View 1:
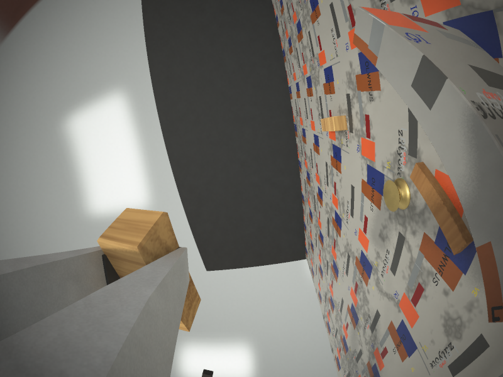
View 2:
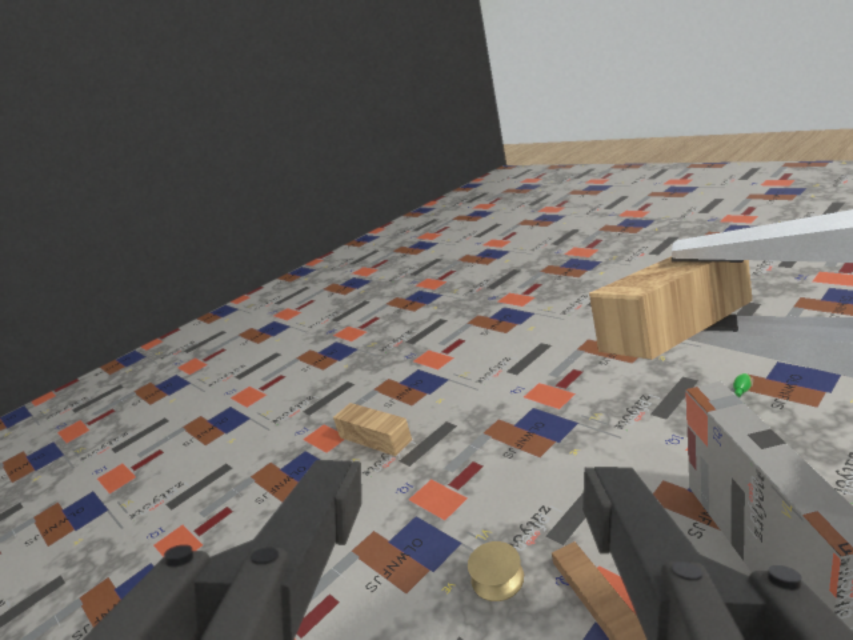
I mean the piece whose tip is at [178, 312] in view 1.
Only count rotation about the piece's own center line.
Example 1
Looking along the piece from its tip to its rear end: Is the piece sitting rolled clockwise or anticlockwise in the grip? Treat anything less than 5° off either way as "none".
anticlockwise
